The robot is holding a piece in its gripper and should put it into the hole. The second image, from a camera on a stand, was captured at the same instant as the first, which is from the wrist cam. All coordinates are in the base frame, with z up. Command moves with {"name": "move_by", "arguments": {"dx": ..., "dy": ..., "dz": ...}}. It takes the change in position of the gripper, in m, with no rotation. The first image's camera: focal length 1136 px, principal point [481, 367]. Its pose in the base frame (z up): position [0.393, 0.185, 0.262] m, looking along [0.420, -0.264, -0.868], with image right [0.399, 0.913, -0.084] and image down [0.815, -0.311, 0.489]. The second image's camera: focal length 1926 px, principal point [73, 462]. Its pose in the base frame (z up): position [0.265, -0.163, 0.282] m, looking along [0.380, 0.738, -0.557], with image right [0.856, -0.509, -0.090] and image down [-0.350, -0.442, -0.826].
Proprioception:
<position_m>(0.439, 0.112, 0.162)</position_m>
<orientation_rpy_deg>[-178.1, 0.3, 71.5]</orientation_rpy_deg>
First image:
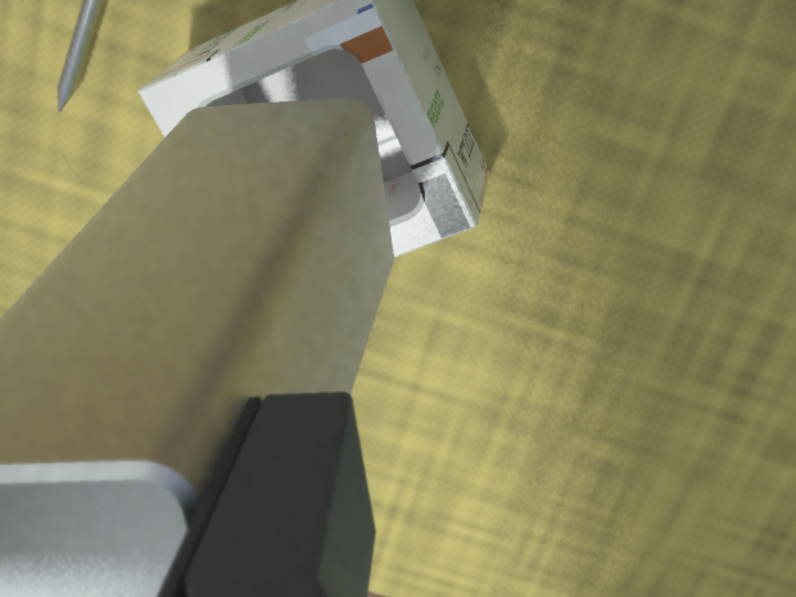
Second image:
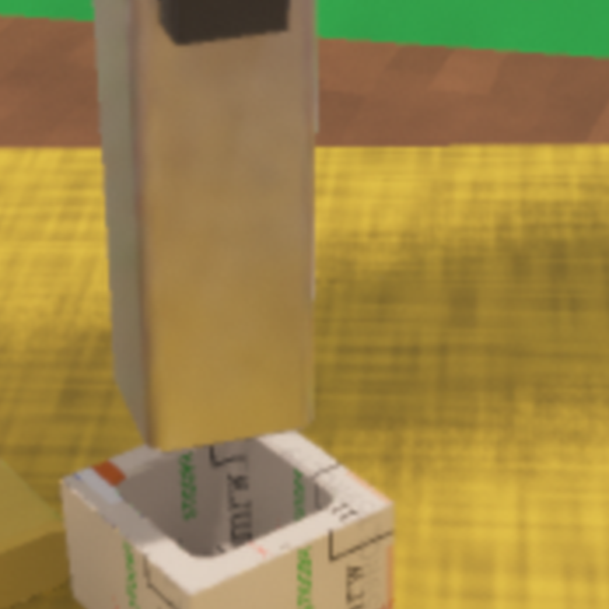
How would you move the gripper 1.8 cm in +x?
{"name": "move_by", "arguments": {"dx": 0.018, "dy": 0.000, "dz": 0.000}}
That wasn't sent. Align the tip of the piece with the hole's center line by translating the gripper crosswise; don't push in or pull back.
{"name": "move_by", "arguments": {"dx": 0.001, "dy": -0.002, "dz": 0.000}}
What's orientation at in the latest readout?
[-178.1, 0.3, 71.5]
